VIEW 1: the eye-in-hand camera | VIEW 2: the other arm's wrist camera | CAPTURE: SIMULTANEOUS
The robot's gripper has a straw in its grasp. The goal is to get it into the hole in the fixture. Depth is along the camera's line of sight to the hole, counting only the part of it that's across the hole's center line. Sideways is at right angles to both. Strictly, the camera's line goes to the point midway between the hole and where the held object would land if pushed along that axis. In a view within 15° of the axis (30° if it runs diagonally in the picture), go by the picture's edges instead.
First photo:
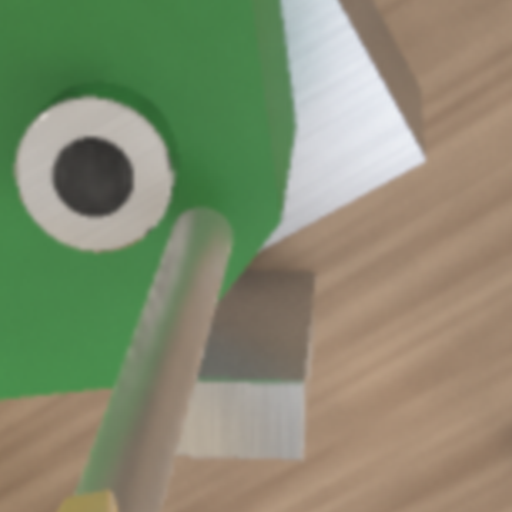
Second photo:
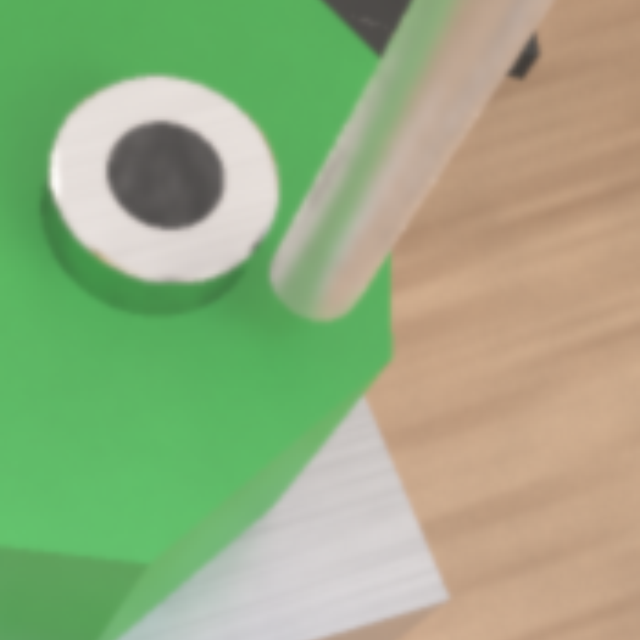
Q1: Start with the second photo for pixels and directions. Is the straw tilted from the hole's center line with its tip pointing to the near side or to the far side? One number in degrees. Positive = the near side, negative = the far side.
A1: +2
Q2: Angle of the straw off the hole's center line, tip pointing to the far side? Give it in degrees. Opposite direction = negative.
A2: -2
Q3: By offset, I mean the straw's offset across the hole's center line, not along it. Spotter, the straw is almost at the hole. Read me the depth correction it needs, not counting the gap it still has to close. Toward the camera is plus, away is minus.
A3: -3.4 mm
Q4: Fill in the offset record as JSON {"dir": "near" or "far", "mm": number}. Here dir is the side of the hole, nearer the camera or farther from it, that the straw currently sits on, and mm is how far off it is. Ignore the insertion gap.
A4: {"dir": "near", "mm": 3.4}
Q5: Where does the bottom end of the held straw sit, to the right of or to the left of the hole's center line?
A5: right
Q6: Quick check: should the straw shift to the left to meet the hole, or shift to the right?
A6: It should shift to the left.
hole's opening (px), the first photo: (93, 177)
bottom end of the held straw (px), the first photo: (202, 237)
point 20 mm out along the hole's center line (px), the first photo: (72, 221)
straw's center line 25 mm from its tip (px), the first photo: (184, 292)
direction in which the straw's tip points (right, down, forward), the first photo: [0.10, -0.44, 0.89]
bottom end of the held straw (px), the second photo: (315, 277)
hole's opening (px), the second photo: (165, 174)
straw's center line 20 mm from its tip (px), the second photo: (370, 186)
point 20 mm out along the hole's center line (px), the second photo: (204, 83)
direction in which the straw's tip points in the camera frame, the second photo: [-0.03, 0.49, 0.87]
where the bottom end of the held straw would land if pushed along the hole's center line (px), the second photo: (310, 285)
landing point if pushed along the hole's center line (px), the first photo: (203, 232)
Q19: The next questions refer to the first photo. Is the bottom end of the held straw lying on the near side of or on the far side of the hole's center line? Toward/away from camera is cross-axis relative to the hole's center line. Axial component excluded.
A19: far side
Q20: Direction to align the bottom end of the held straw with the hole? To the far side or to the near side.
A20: near side
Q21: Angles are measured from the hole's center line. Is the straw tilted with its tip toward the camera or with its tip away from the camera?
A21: It's tilted 2° with its tip away from the camera.
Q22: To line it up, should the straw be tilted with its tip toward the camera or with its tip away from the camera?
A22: Tilt it 2° with its tip toward the camera.
